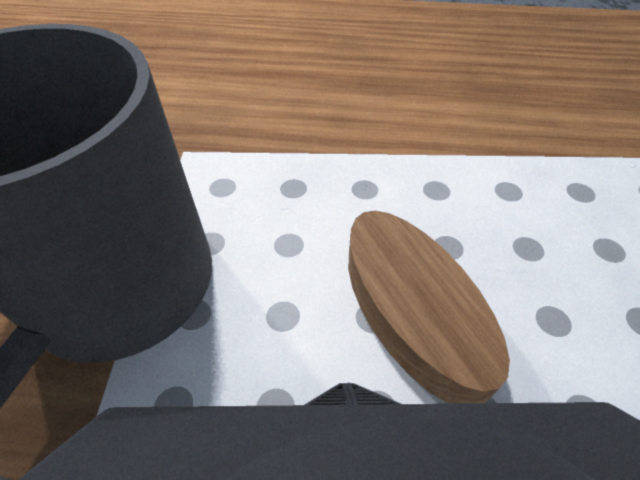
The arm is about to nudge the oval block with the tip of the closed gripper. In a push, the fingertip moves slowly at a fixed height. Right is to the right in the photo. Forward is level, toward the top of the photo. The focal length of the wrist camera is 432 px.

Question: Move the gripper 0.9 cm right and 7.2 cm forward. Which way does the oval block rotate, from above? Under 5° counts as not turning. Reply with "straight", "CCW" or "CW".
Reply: CW
